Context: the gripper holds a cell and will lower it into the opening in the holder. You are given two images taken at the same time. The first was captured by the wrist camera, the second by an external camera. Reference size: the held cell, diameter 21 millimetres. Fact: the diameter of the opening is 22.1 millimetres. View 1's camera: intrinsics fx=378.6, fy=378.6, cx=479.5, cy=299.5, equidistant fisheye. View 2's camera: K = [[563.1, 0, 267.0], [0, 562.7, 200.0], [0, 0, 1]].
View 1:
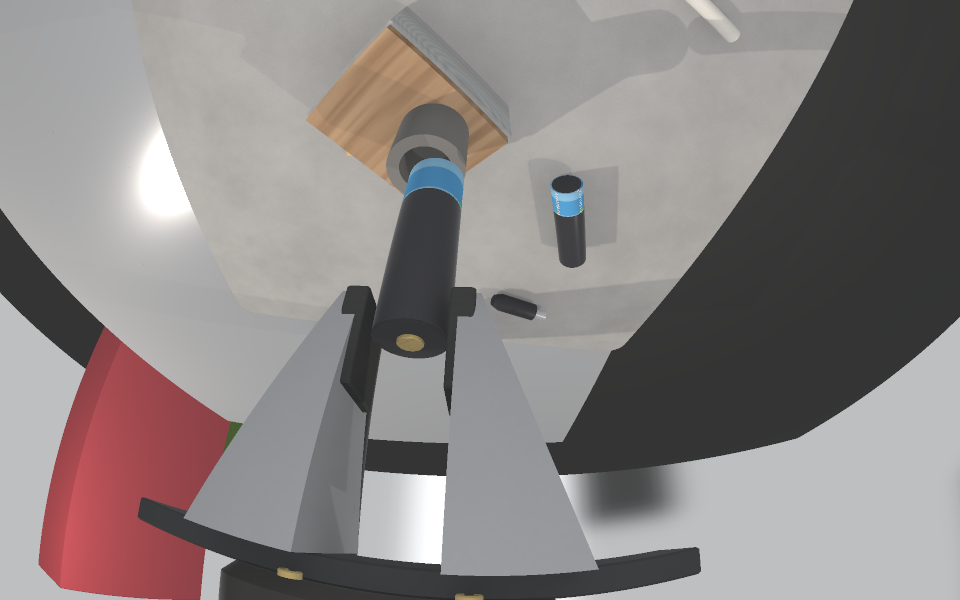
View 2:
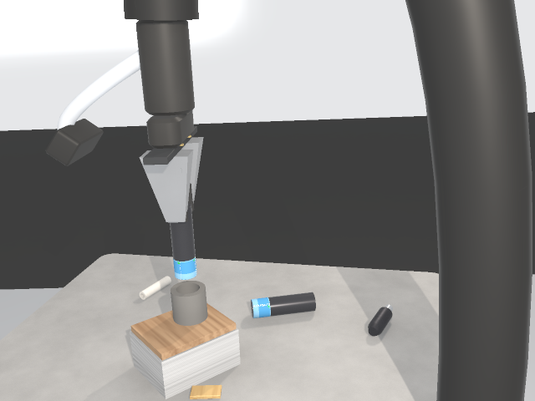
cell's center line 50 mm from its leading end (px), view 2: (181, 226)
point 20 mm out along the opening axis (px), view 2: (186, 269)
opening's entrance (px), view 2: (187, 288)

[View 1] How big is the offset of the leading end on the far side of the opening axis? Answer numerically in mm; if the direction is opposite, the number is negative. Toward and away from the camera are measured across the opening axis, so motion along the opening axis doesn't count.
-3.5

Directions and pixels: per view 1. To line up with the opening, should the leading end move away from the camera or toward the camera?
away
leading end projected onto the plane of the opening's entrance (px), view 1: (439, 164)
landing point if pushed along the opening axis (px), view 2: (186, 285)
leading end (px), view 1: (436, 180)
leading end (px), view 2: (185, 275)

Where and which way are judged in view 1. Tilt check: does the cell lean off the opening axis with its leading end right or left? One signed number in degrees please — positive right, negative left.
0
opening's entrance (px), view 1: (425, 169)
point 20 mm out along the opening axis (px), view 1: (418, 198)
